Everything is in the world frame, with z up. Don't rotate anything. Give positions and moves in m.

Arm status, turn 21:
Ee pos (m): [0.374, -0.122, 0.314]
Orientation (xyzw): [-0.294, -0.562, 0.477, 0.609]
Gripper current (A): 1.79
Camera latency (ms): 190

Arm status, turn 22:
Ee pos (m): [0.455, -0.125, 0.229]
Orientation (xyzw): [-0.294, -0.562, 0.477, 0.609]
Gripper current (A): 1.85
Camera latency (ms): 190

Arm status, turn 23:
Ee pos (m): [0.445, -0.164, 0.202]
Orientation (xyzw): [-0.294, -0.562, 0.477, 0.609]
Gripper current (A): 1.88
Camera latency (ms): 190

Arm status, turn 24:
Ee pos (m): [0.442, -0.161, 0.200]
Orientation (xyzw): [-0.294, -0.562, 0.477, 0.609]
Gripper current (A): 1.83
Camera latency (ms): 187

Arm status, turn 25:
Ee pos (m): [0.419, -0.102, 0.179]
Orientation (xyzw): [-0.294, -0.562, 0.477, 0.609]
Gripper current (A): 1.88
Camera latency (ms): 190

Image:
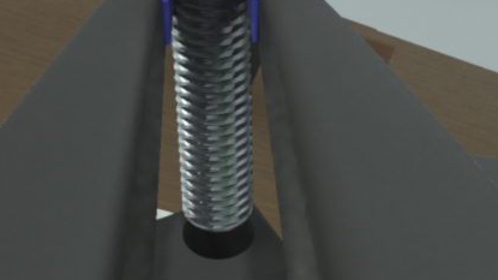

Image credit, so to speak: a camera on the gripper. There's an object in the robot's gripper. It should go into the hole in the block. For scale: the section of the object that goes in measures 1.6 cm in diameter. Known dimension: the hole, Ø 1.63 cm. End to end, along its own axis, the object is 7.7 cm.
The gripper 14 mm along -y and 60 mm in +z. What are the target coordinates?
[0.419, -0.116, 0.239]

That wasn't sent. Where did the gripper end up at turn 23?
[0.445, -0.164, 0.202]

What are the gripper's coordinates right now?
[0.419, -0.102, 0.179]
